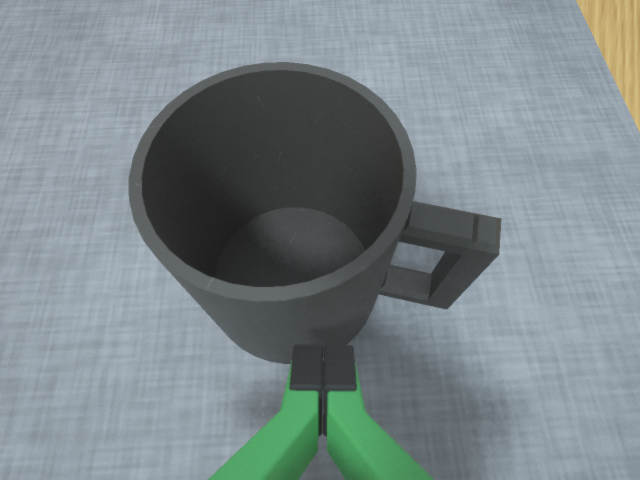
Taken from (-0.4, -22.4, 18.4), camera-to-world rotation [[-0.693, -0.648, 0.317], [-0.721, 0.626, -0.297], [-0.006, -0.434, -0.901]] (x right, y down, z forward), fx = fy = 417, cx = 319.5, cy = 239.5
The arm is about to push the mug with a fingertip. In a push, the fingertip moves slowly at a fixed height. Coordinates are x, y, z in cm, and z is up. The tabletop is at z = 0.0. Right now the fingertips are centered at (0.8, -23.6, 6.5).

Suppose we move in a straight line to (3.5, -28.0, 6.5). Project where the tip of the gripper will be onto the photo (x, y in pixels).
(362, 210)

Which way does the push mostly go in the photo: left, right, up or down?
up

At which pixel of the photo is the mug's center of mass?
(302, 246)

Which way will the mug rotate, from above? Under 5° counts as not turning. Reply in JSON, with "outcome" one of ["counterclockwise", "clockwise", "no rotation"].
{"outcome": "counterclockwise"}
